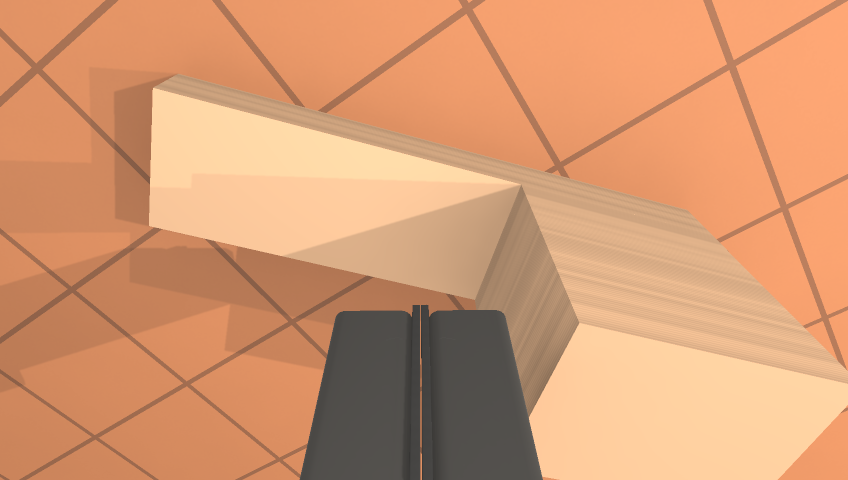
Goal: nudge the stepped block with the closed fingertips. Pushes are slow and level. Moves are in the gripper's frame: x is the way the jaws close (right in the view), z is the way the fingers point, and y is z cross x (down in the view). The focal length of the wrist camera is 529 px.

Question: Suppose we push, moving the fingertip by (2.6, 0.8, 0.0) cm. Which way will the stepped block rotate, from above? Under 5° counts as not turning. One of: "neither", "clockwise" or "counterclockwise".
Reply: neither
